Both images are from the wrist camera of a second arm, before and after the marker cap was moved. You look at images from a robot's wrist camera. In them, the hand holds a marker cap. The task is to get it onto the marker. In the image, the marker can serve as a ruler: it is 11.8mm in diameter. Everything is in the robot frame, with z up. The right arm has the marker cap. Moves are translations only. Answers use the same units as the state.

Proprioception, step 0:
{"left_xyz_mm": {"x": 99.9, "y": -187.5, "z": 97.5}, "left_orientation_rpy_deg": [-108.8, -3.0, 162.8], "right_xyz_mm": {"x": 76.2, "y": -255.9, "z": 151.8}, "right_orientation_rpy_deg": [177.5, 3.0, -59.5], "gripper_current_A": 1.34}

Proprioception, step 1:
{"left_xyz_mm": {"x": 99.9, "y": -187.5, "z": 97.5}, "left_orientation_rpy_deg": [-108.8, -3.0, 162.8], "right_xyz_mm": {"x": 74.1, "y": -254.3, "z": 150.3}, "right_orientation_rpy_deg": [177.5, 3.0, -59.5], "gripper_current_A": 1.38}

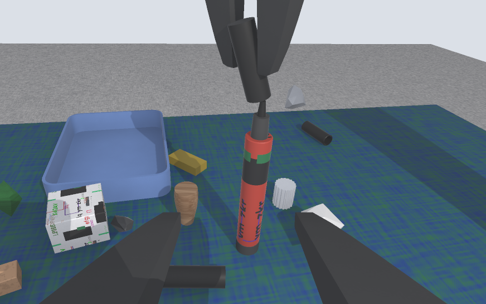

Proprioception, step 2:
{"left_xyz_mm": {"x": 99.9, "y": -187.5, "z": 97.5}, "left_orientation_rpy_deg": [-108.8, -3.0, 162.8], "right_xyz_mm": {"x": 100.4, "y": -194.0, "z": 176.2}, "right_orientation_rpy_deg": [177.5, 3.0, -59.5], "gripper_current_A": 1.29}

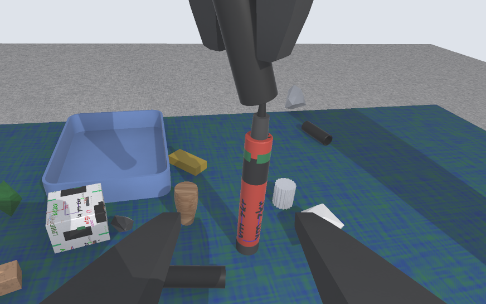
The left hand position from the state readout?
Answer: {"x": 99.9, "y": -187.5, "z": 97.5}
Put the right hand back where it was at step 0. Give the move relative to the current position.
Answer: {"x": -24.2, "y": -61.9, "z": -24.4}
